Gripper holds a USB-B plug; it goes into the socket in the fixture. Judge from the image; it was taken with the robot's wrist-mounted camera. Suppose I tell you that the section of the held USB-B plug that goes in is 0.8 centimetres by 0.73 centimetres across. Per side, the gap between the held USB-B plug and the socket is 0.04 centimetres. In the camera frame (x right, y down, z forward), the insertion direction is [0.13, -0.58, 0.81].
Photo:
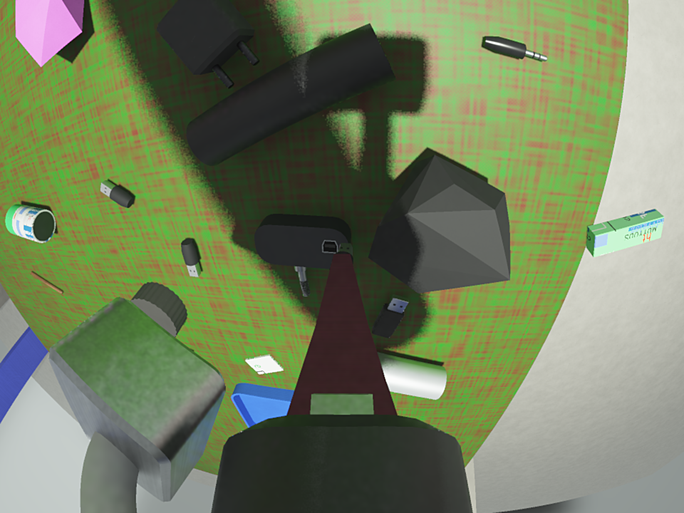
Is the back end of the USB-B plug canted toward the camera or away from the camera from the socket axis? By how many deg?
Can't tell exactly from this view: somewhere between 28° toward and 3° away. A closer look or another angle would help.

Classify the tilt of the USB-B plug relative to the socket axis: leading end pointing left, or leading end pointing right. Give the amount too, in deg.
Can't tell exactly from this view: probably between 7° left and 22° right. A closer look or another angle would help.

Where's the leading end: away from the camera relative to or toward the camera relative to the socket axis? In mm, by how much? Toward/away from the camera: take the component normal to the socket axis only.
8.0 mm toward
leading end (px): [345, 248]
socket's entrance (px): [329, 246]
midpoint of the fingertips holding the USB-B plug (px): [341, 274]
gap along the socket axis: 9.1 mm
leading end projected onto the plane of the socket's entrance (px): [347, 239]
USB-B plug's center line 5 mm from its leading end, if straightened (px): [344, 253]
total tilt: 3°
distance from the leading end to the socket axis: 12.3 mm
